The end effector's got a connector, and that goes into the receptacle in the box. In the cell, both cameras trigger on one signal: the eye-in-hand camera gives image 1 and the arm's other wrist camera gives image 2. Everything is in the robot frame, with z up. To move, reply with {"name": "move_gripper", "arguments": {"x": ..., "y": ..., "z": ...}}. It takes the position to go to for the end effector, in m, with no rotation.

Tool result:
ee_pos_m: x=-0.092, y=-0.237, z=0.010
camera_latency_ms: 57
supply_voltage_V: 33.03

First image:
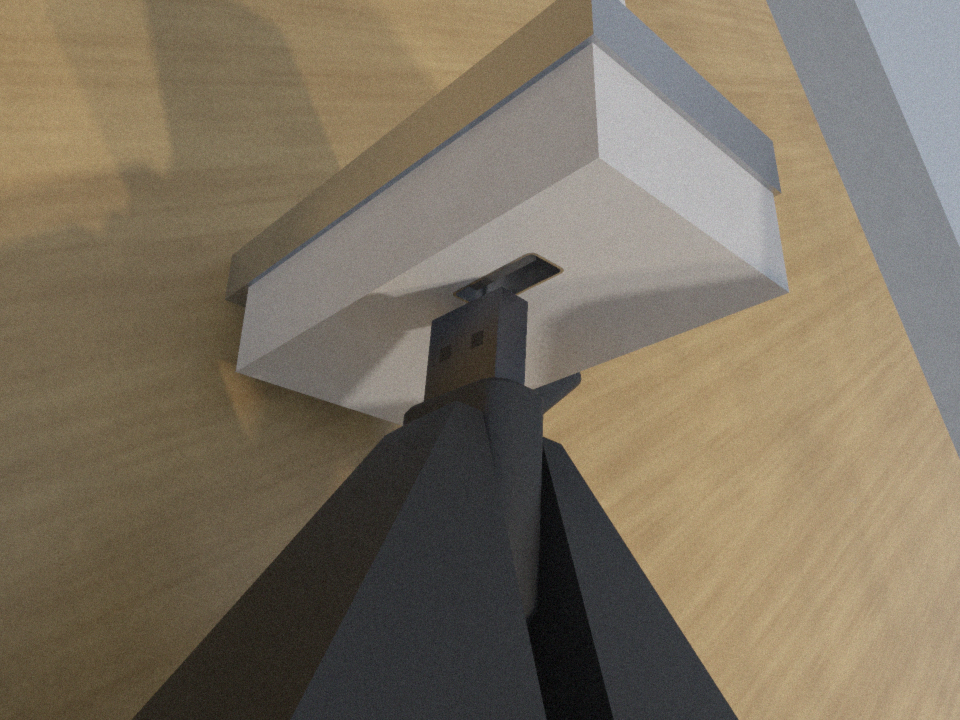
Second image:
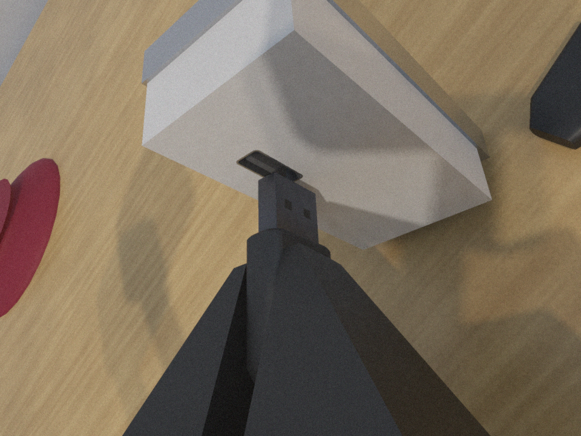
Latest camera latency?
57 ms

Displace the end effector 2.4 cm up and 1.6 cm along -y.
{"name": "move_gripper", "arguments": {"x": -0.092, "y": -0.253, "z": 0.034}}
